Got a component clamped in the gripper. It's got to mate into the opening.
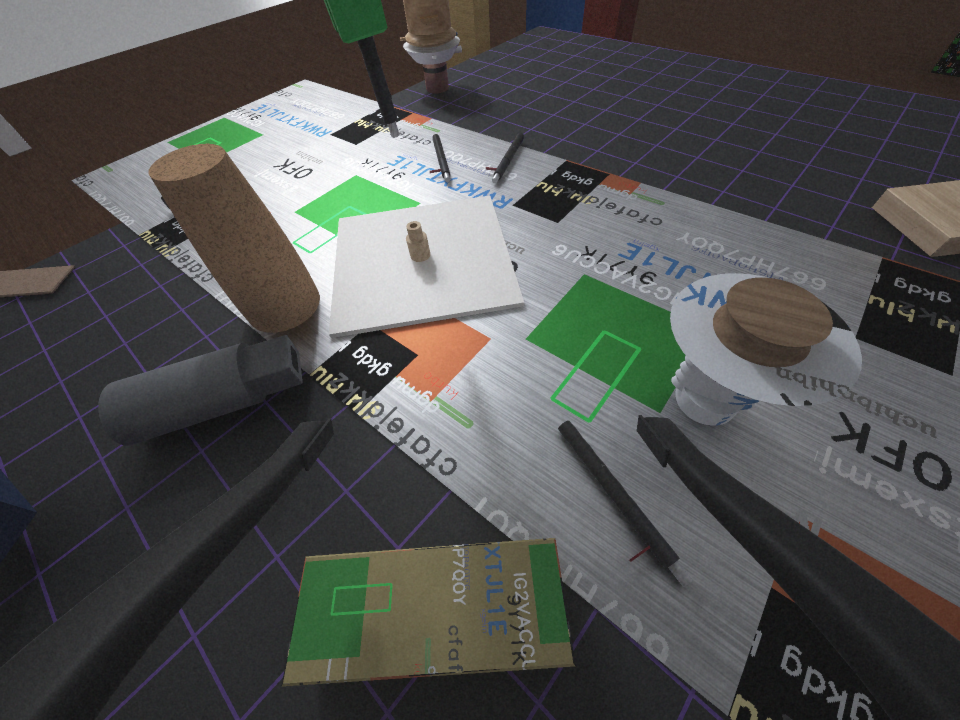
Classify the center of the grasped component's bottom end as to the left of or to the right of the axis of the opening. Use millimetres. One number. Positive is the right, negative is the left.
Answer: 1.4
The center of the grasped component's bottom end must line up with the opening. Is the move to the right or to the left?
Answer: left
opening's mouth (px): (413, 225)
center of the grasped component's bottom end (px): (395, 135)
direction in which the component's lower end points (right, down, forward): [0.14, 0.54, 0.83]
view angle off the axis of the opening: 56 deg
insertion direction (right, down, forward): [0.06, 0.58, 0.81]
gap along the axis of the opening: 48.2 mm
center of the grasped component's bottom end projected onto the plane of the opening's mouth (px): (415, 224)
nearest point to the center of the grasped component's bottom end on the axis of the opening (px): (392, 136)
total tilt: 5 deg
